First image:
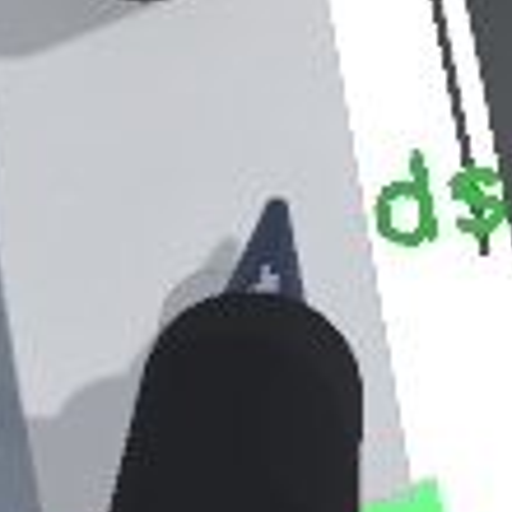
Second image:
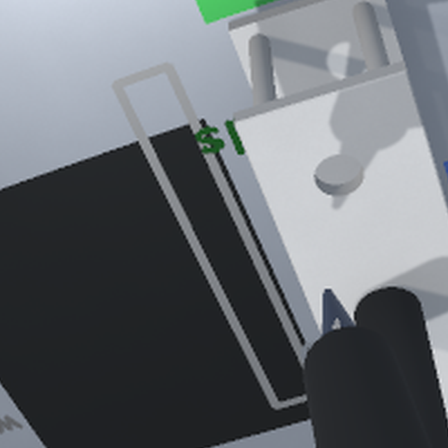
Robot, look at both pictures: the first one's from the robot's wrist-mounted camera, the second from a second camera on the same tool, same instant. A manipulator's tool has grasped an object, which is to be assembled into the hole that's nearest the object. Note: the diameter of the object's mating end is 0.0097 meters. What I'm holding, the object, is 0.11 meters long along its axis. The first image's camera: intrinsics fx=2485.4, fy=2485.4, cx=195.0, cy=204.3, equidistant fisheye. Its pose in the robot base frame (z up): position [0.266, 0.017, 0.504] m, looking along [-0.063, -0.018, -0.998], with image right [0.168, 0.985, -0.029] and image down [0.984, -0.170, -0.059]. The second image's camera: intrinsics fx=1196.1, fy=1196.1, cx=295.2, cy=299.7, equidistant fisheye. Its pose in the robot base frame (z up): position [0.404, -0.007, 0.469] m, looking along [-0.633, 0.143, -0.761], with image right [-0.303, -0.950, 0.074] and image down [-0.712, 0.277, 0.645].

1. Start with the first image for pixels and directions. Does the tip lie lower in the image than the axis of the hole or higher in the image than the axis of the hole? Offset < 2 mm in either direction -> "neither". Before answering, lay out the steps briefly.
Tip at [276, 207], hole at [213, 325]
Gap along the axis ≈ 25.0 mm
Pushed straight in, it lands at [275, 222]
Its miss has a component of 102.8 px toward the top of the picture
Scale that way ≈ 10.42 px/mm
Offset = 102.8 / 10.42 = 9.9 mm
Answer: higher
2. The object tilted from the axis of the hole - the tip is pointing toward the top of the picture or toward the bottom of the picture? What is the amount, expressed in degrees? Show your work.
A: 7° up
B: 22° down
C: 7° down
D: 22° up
Tip at [276, 207]
50 mm back along its center line: [245, 443]
If it were straight, that would be at [280, 163]
The difference has a component of 279.4 px toward the bottom of the picture
At about 15.06 px/mm, that's 279.4 / 15.06 = 18.6 mm
Its rear end leans asin(18.6 / 50) = 22° that way, so its tip points toward the top of the picture
Answer: D
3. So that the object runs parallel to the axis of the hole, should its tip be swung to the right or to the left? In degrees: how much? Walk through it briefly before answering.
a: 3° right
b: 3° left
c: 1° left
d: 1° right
Tip at [276, 207]
50 mm back along its center line: [245, 443]
If it were straight, that would be at [280, 163]
The difference has a component of 35.3 px to the left
At about 15.06 px/mm, that's 35.3 / 15.06 = 2.3 mm
Its rear end leans asin(2.3 / 50) = 3° that way, so its tip points to the right
Answer: b
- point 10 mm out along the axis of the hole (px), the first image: [211, 324]
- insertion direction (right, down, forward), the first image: [0.03, 0.06, 1.00]
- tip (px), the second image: [328, 293]
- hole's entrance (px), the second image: [339, 175]
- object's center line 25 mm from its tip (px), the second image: [340, 336]
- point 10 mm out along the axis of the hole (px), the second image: [344, 203]
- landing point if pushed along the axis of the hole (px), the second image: [316, 217]
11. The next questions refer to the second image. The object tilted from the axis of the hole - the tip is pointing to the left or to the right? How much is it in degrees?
3° left
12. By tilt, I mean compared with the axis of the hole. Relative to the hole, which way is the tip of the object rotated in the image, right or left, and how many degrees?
Left, 3 degrees
